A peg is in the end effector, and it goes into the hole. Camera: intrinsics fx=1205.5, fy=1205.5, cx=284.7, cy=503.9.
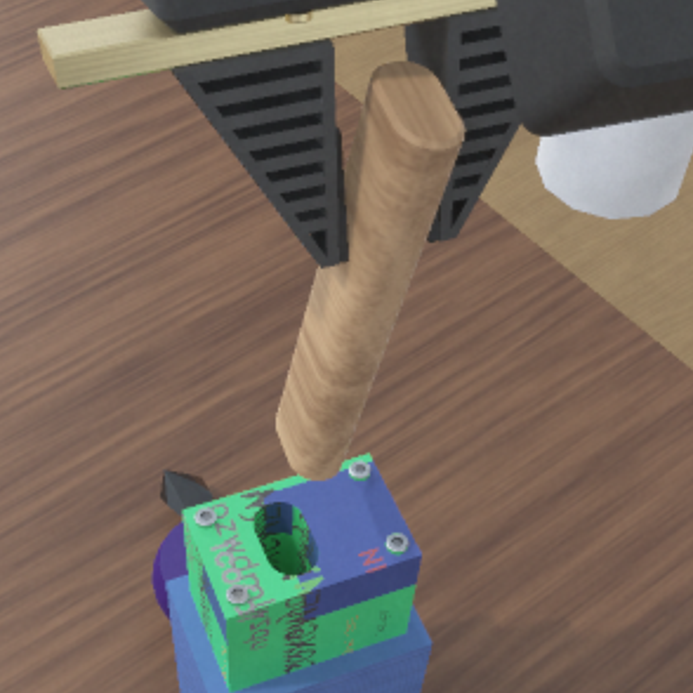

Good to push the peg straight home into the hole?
Not yet. Tilt the peg's upper end 9 deg to the left, pivoting on its tip. Twist it 3 deg anticlockwise, as seen from its upper end. Move the peg 0.50 cm to the left and 0.56 cm toward the viewer. Then slide it straight in.

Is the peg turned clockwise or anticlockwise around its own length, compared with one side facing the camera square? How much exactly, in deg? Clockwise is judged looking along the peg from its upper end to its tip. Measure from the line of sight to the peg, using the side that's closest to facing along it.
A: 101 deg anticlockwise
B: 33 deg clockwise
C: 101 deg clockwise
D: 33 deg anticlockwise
D

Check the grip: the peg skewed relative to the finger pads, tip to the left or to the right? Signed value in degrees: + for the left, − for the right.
9
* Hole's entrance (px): (285, 538)
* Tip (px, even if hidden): (307, 444)
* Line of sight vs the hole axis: 33 deg
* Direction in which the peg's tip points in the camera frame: [-0.17, 0.55, 0.82]
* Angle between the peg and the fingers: 25 deg
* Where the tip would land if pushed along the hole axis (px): (303, 522)
